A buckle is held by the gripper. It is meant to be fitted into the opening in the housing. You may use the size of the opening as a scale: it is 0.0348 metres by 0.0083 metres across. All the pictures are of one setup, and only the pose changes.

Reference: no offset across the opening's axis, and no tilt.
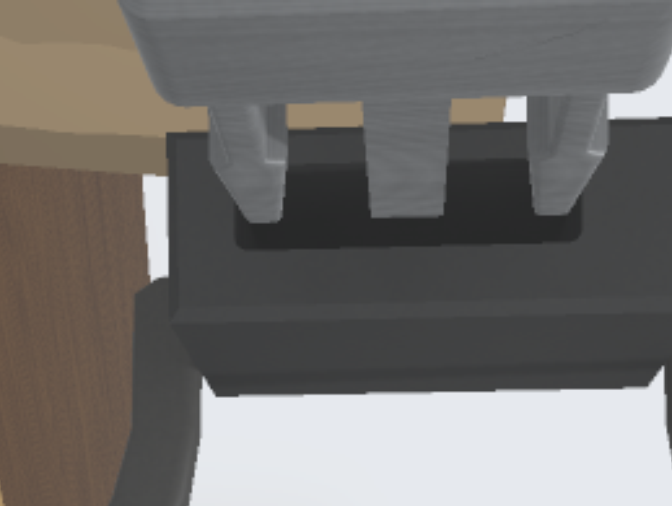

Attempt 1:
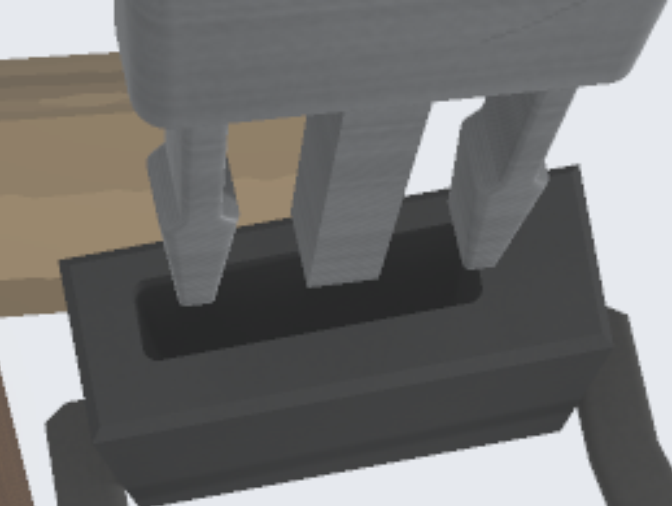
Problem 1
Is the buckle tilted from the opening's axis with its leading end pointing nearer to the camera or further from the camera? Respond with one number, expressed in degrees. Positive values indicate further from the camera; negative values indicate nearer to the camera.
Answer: -8

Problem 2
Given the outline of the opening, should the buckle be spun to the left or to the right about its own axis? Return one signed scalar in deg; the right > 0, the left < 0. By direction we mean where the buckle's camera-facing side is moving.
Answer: -1

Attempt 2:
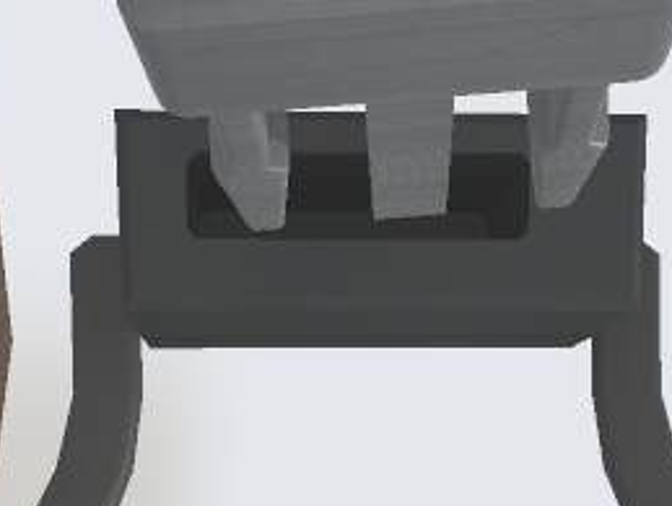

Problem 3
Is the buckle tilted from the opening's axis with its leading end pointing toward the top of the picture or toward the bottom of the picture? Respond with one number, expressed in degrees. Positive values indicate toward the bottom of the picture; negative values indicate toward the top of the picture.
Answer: 8

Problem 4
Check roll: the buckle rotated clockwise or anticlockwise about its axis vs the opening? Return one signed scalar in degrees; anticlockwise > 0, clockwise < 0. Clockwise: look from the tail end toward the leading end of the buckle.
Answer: 3

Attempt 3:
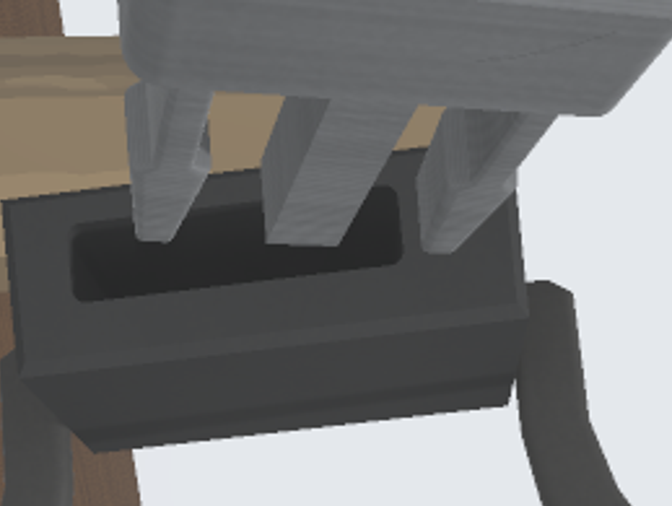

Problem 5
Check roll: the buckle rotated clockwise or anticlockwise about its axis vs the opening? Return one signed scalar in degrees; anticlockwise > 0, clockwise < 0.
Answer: -1

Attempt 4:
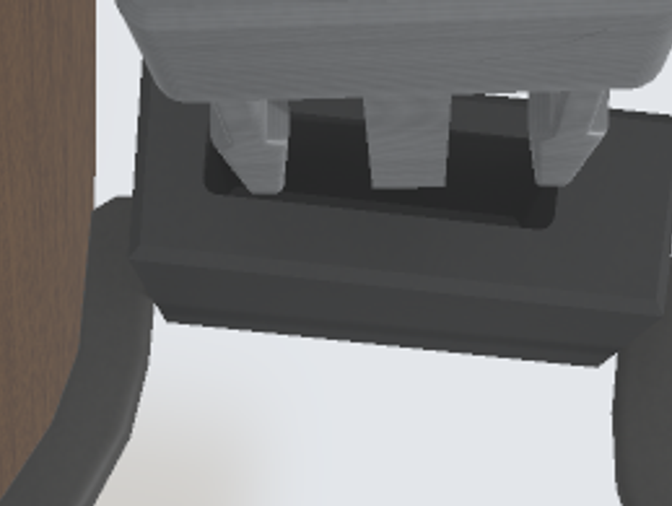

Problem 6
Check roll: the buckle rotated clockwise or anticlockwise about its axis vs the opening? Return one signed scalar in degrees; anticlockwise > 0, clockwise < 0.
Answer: 6
